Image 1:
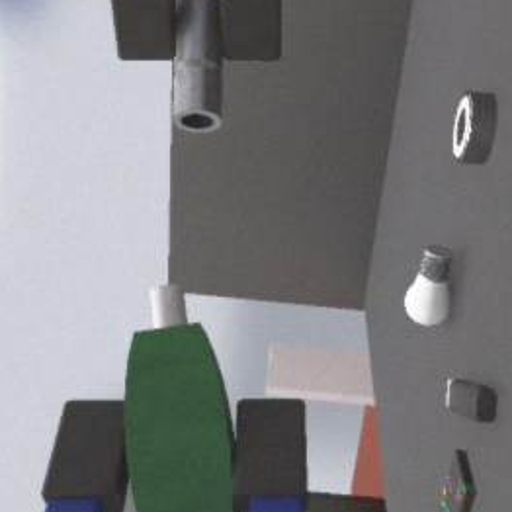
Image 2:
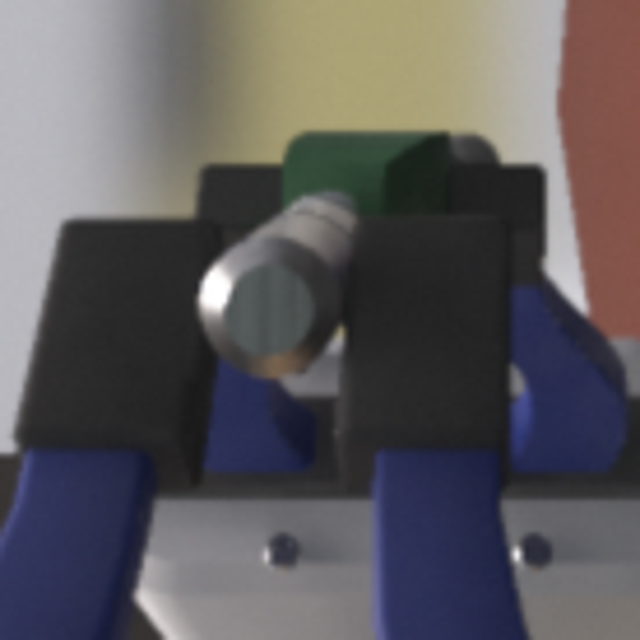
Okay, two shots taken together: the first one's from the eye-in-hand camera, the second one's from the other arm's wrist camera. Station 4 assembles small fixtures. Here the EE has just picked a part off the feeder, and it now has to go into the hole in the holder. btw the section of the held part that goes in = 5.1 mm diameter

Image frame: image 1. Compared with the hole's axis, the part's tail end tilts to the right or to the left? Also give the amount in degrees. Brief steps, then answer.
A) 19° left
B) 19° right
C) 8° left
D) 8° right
Tip at [167, 288]
30 mm back along its center line: [189, 490]
If it were straight, that would be at [158, 492]
The difference has a component of 31.4 px to the right
At about 7.08 px/mm, that's 31.4 / 7.08 = 4.4 mm
Its tail end leans asin(4.4 / 30) = 8° that way, so its tip points to the left
Answer: D
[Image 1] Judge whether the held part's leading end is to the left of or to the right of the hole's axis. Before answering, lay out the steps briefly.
Tip at [167, 288], hole at [197, 121]
Gap along the axis ≈ 28.9 mm
Pushed straight in, it lands at [174, 119]
Its miss has a component of 22.9 px to the left
Scale that way ≈ 6.07 px/mm
Offset = 22.9 / 6.07 = 3.8 mm
Answer: Left
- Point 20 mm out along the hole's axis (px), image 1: [193, 235]
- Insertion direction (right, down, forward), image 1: [-0.01, -0.96, 0.28]
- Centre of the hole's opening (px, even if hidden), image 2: [316, 259]
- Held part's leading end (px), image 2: [312, 226]
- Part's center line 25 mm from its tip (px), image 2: [377, 202]
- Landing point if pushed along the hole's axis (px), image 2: [264, 267]
